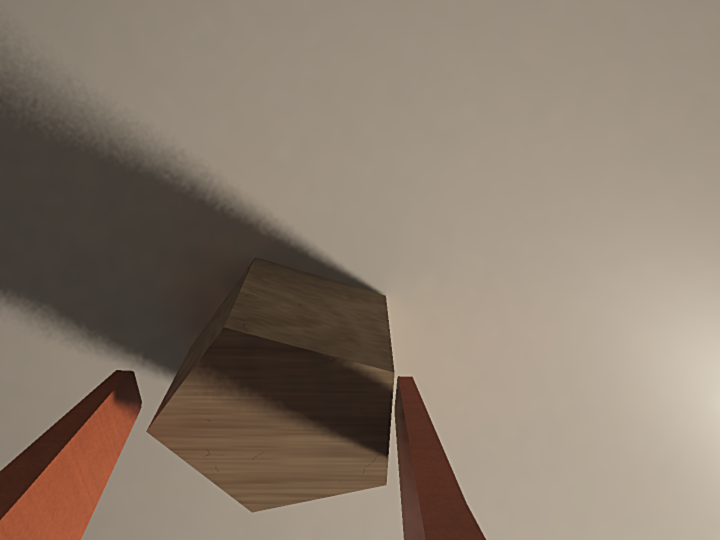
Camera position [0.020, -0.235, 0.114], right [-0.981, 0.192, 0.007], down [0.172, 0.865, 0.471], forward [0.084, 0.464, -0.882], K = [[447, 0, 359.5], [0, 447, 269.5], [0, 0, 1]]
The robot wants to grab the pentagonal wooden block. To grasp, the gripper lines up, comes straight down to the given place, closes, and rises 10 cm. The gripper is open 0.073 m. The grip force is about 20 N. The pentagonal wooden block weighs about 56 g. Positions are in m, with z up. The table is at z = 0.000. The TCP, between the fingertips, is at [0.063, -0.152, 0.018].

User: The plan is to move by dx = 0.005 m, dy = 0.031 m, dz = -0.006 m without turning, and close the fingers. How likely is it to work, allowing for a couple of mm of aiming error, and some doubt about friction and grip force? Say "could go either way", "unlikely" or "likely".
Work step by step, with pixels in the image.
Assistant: Open fingertips: [171, 446] and [393, 450]
Their height above the table: 0.012 m
Way in: clear.
The fingers overlap it by 0.022 m from their tips.
They meet a corner or a slope.
That's too steep for friction to hold.
Answer: unlikely

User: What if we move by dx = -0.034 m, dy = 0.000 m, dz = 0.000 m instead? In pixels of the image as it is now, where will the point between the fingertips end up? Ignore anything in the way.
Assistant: [387, 371]
